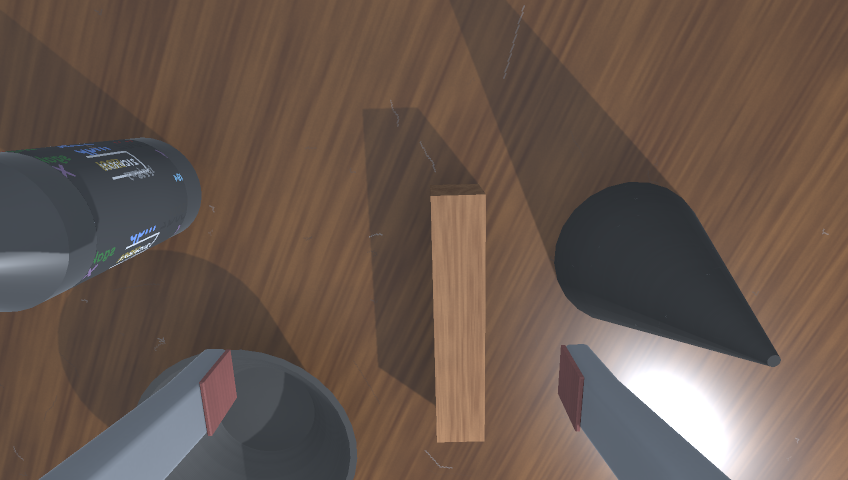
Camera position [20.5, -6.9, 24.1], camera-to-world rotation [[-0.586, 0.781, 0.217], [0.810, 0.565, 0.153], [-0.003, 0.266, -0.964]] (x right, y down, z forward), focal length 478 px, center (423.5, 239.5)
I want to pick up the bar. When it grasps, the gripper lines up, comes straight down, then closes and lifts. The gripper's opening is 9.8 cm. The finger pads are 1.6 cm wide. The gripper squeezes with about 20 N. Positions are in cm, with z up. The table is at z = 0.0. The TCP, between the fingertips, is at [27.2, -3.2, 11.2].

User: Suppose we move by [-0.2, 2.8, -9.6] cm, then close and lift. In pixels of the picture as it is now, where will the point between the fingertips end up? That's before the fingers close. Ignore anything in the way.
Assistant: [454, 297]

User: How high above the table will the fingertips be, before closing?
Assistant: 1.7 cm

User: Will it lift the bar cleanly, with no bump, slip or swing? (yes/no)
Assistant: yes
